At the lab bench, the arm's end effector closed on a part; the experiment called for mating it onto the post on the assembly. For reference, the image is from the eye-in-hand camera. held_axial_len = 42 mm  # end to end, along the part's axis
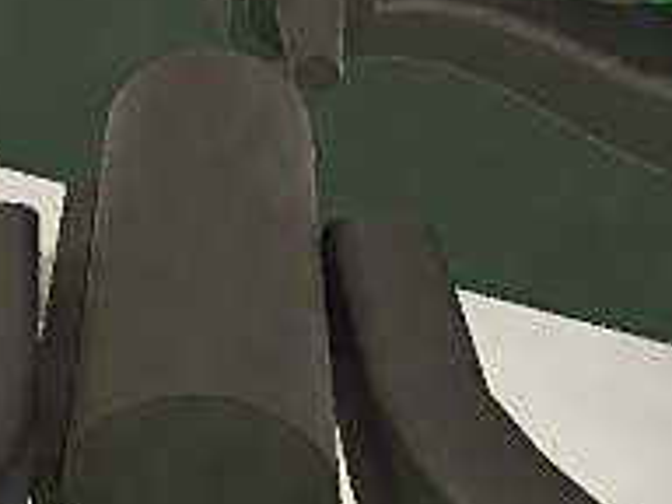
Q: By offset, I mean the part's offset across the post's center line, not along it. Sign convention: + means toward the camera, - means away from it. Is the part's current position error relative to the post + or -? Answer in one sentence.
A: The error is -.
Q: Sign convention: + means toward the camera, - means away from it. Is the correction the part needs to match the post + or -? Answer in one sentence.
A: The correction is +.
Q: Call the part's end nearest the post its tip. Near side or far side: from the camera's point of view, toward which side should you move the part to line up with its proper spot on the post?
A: Near side
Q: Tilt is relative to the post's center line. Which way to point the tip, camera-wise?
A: Toward the camera.
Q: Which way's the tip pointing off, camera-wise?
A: Away from the camera.
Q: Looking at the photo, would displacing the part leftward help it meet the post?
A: No
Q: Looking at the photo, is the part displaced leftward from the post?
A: Yes
